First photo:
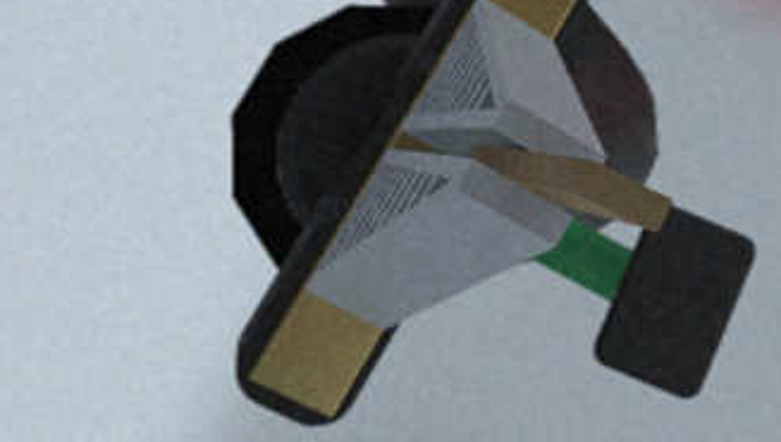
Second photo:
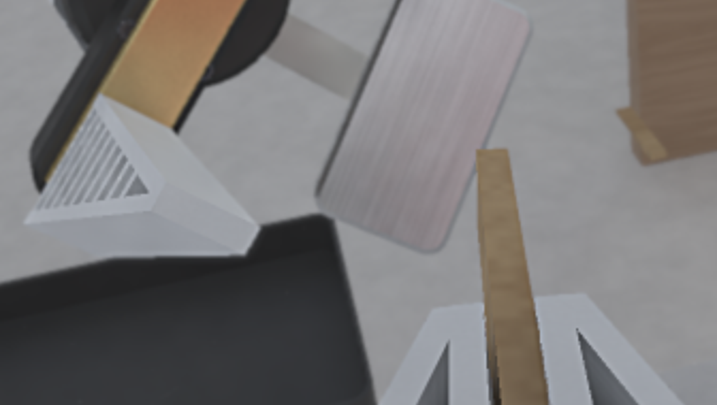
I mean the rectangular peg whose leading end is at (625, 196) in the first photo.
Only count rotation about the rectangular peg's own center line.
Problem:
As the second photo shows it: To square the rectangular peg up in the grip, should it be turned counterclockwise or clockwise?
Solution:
counterclockwise

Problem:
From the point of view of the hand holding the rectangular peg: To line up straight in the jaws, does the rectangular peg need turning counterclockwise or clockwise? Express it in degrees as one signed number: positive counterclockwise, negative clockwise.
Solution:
5

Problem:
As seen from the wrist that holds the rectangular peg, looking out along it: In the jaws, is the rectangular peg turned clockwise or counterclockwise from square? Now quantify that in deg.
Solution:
clockwise, 5°

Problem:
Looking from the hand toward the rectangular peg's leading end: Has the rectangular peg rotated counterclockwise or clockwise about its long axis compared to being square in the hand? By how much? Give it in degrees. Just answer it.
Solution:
clockwise, 5°
